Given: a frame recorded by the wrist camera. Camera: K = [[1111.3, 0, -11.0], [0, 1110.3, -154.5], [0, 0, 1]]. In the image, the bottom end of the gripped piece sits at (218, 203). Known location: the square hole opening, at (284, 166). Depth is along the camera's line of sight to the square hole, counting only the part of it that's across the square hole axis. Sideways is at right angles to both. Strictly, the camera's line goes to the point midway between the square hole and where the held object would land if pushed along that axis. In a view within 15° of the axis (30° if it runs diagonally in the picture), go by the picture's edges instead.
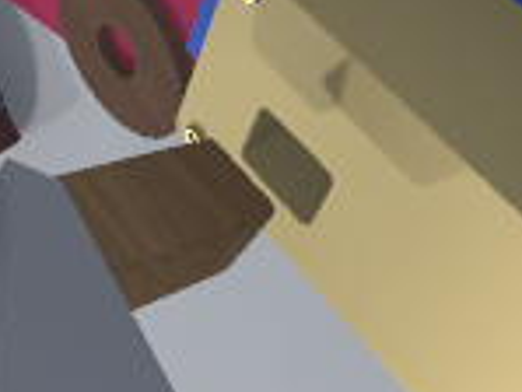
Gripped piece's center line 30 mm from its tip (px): (112, 239)
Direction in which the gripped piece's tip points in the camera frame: [0.66, 0.07, 0.75]
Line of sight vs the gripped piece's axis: 32°
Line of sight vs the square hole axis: 57°
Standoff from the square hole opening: 15.1 mm
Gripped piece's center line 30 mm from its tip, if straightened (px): (74, 300)
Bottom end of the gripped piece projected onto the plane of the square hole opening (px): (282, 160)
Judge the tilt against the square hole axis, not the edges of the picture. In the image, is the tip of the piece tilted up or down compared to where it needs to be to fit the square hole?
down
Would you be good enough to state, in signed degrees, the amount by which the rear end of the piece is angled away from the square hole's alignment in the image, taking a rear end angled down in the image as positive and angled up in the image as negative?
-8°
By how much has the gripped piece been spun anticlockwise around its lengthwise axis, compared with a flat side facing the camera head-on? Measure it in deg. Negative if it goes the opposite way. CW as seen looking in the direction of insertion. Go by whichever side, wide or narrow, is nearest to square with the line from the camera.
26
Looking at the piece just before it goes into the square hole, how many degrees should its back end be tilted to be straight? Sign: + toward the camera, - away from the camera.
-29°
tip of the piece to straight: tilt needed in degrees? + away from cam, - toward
-29°
